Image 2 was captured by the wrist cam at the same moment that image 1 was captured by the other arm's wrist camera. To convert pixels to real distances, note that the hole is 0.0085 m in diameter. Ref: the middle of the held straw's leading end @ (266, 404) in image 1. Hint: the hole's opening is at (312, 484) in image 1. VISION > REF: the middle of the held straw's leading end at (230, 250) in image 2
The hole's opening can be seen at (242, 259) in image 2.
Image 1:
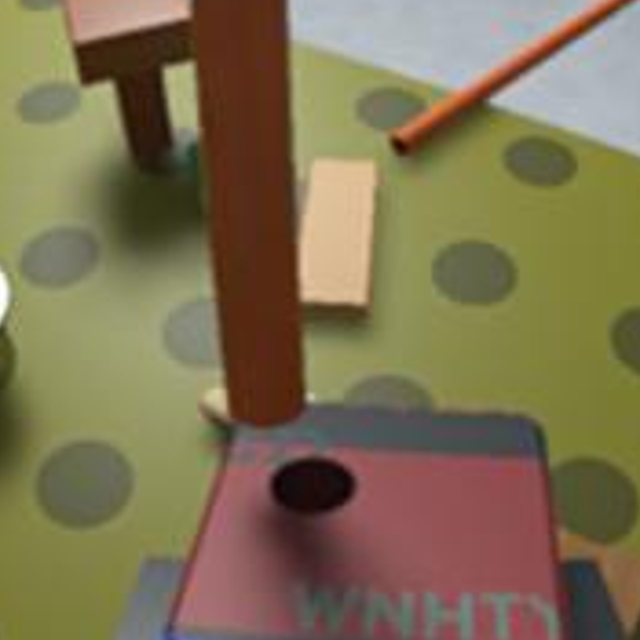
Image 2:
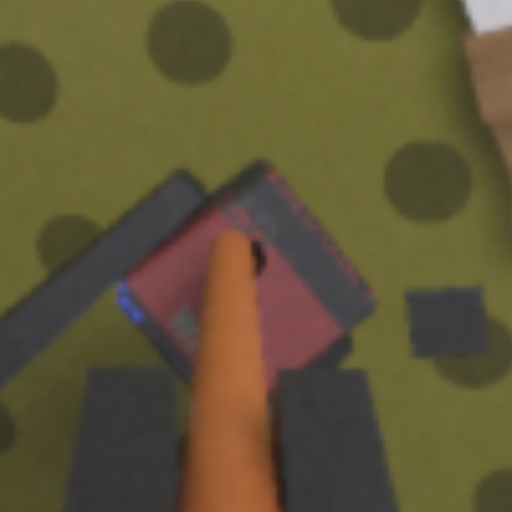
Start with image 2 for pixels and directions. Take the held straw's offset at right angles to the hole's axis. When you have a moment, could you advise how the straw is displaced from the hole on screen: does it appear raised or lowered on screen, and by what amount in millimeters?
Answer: Raised, 3.2 mm
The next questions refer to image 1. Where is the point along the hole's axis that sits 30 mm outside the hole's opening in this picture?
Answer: (308, 199)
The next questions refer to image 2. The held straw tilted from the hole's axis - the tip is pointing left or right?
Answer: Right
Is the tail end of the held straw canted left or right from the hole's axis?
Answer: Left
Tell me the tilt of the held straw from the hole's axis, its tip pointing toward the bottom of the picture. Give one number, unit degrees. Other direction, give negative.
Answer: +1
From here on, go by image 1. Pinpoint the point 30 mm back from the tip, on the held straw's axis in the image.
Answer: (243, 85)
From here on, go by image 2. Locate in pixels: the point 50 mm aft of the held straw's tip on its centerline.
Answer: (229, 306)
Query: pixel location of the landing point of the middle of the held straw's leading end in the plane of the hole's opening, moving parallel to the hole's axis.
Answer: (228, 242)
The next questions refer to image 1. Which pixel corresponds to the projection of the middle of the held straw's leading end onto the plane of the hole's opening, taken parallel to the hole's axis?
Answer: (270, 480)
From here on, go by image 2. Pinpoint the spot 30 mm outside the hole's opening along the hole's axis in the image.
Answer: (249, 291)
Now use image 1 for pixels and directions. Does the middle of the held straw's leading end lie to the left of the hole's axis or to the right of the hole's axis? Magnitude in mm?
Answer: Left, 4.0 mm
